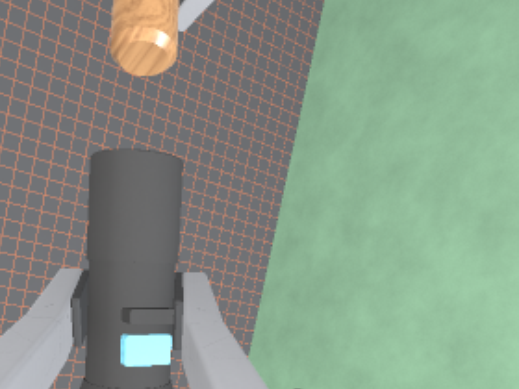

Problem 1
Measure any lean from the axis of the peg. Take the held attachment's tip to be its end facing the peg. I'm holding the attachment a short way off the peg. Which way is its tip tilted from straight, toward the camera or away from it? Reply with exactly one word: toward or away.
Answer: toward
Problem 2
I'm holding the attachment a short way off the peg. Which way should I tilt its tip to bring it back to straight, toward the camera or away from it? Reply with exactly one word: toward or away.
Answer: away
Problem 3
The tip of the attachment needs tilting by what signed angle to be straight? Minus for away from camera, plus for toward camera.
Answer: -17°
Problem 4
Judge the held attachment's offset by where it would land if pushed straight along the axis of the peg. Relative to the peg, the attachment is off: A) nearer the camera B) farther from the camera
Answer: A
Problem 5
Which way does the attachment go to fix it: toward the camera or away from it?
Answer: Away from the camera, 1.7 mm.
